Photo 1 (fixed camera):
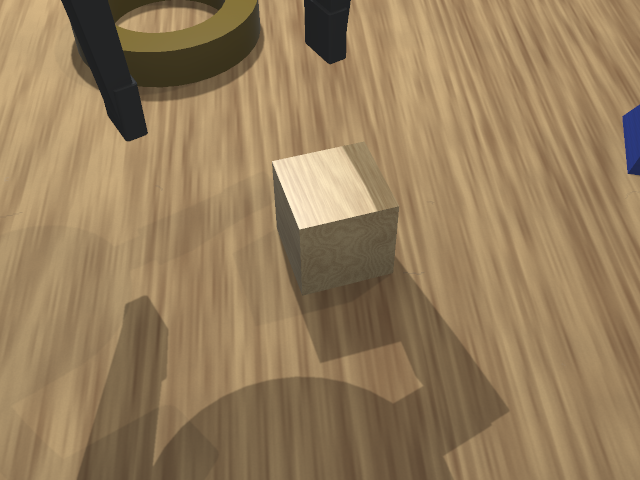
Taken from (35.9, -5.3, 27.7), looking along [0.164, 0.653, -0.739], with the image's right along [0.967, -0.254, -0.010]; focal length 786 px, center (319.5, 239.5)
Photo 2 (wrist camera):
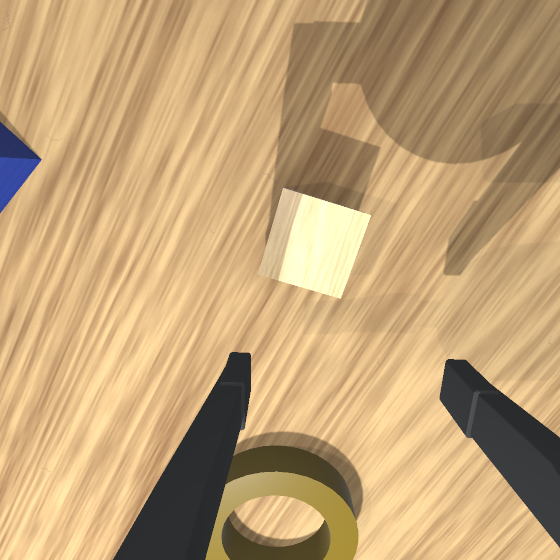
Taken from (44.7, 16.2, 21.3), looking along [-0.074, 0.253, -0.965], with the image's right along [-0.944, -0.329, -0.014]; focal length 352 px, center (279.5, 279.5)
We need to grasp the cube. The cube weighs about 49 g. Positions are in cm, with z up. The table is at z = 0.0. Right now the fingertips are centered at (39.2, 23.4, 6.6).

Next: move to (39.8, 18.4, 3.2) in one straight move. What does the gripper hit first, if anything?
The cube
